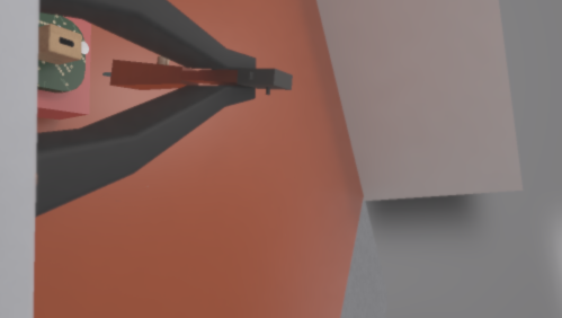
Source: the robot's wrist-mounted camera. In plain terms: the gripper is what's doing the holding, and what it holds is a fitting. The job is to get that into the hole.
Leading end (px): [106, 74]
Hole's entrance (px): [66, 42]
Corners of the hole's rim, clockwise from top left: [59, 37], [73, 41], [73, 47], [59, 42]
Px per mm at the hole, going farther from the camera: 1.9
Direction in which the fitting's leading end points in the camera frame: [-0.91, -0.03, 0.40]
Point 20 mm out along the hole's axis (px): [103, 32]
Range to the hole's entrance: 20.1 cm
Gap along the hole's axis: 11.2 mm
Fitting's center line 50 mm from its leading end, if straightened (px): [205, 53]
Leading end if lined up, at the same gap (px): [86, 36]
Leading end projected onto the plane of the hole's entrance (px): [87, 79]
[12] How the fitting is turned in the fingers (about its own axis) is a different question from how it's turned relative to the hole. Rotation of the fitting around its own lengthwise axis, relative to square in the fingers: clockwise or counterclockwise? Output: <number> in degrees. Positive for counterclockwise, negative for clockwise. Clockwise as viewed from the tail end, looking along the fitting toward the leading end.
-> -7.2
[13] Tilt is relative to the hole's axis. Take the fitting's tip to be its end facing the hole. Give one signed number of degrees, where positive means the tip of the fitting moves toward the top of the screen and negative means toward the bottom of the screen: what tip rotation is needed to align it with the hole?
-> -9.7
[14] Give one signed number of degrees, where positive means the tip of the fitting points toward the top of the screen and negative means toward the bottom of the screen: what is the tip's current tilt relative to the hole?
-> 9.7
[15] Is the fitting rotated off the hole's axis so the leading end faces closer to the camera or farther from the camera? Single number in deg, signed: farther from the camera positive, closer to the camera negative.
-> 6.3
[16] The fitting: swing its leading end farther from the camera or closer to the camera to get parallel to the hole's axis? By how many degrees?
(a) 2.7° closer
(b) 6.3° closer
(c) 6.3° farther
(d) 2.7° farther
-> b
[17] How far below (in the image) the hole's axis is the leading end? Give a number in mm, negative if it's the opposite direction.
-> 17.5
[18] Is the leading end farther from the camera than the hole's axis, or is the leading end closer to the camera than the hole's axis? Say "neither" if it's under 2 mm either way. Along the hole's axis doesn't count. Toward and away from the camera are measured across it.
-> Farther
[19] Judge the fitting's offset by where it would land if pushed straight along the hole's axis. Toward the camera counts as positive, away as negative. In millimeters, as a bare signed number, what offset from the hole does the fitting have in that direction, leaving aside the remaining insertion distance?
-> -4.4
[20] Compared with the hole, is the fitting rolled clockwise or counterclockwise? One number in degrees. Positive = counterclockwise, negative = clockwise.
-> 3.0
